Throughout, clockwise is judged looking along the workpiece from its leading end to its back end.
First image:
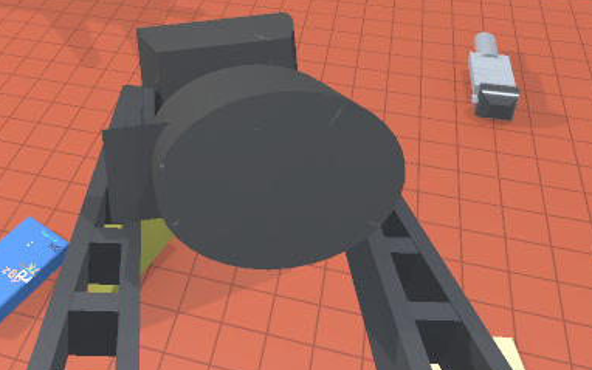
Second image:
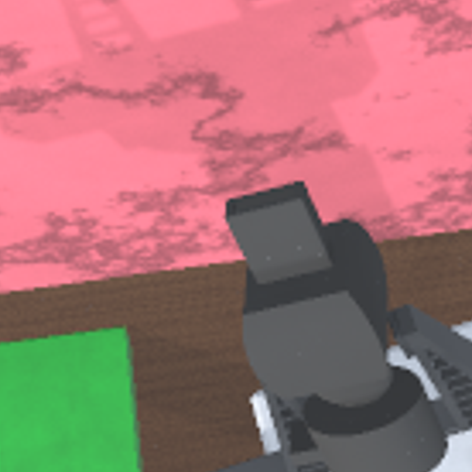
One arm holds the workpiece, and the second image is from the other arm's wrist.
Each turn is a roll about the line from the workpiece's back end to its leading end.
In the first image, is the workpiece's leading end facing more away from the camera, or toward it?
away

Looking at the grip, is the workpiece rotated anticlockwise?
no

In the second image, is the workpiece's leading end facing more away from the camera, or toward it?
toward
